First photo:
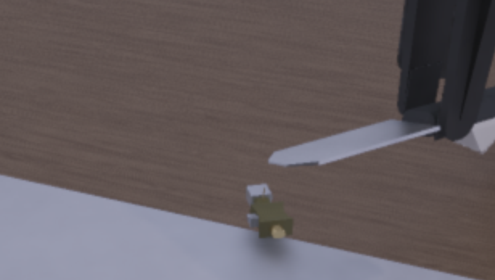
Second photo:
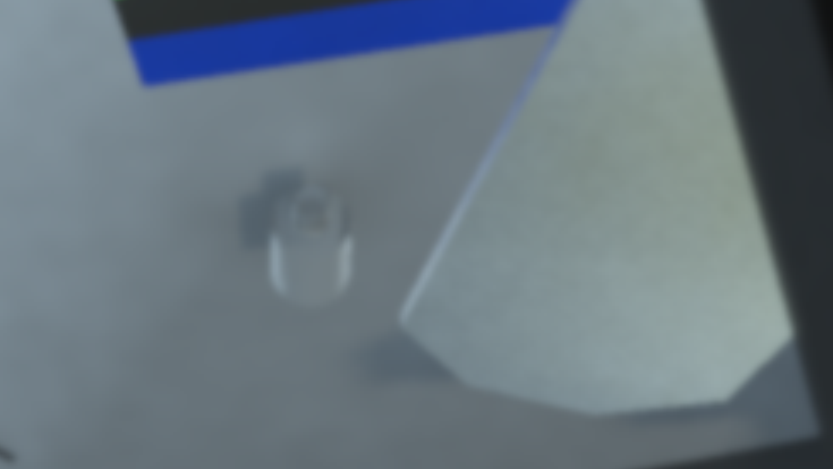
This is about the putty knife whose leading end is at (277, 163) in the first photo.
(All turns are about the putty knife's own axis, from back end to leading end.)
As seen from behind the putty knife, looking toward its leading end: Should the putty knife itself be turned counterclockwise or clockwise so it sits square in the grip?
Counterclockwise
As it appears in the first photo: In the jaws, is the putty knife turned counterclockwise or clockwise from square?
Counterclockwise
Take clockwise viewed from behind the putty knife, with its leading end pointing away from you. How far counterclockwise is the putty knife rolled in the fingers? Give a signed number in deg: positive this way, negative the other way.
-16
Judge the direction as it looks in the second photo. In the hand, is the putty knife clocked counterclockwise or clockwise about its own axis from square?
Clockwise
